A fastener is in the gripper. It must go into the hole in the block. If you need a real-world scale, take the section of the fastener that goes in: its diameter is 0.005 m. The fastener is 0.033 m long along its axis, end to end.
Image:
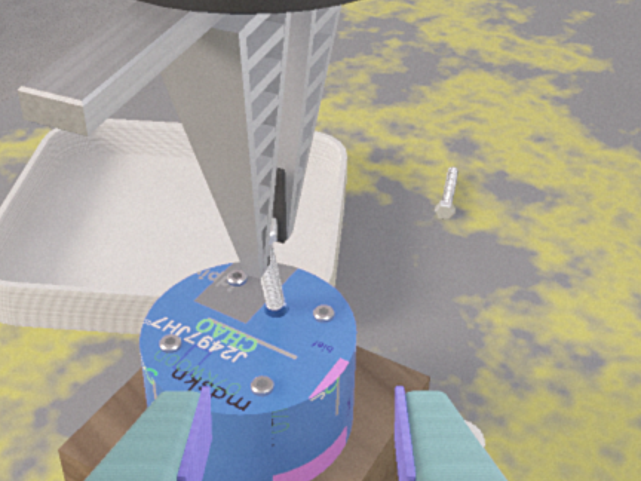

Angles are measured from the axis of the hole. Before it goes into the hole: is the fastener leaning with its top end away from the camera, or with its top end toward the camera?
toward
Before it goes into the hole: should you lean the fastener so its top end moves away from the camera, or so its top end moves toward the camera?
away
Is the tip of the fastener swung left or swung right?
It's swung right.
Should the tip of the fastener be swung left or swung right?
It should be swung left.
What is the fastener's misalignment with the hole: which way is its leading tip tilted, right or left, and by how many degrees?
Right, 6 degrees
